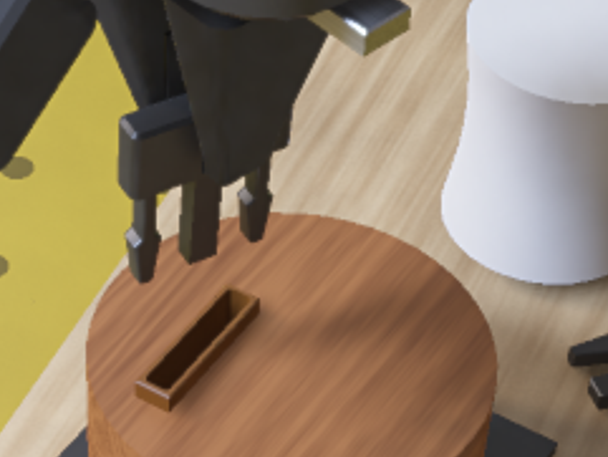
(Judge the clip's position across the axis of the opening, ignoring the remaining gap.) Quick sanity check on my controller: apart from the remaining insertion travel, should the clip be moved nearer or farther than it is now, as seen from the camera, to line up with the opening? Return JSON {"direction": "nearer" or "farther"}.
{"direction": "farther"}

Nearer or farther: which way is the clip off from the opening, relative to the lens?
Nearer

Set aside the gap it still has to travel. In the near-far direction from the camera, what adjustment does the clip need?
Move it farther from the camera.

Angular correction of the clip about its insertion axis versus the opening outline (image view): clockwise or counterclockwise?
counterclockwise

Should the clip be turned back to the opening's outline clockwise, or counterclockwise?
counterclockwise

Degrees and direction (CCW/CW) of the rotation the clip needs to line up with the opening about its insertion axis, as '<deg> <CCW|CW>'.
27 CCW

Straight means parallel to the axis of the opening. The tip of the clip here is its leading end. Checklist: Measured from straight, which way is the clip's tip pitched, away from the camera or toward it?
The tip is pitched 3° away from the camera.

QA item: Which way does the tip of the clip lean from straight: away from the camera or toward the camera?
The tip leans 3° away from the camera.

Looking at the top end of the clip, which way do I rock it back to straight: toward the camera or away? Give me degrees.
Away from the camera, 3°

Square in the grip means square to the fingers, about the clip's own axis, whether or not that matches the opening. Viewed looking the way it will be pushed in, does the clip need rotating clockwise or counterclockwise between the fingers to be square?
counterclockwise

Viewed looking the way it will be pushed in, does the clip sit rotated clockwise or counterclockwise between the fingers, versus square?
clockwise

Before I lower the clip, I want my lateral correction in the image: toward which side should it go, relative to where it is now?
The right.
